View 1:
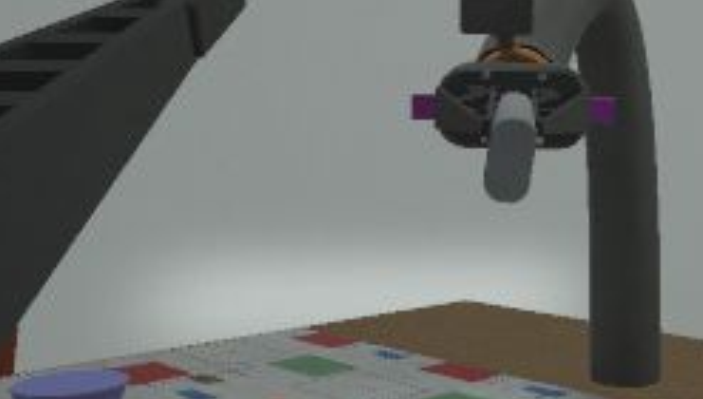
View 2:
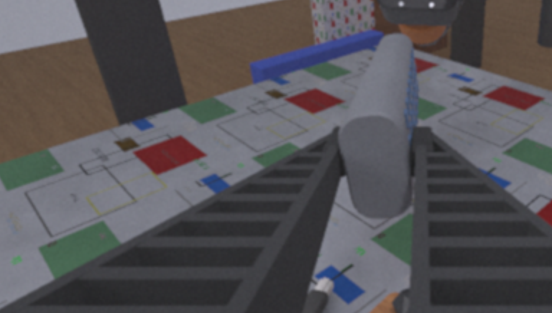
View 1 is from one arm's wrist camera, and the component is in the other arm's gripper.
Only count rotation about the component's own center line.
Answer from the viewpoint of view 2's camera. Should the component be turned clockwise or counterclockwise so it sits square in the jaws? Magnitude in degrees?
clockwise, 7°

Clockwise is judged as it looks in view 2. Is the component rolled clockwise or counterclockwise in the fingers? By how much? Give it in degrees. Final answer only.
counterclockwise, 7°

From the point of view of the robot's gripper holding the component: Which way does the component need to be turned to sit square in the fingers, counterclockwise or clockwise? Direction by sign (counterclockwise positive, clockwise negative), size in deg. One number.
-7

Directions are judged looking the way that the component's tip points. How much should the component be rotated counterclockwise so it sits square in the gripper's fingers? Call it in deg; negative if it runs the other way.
-7
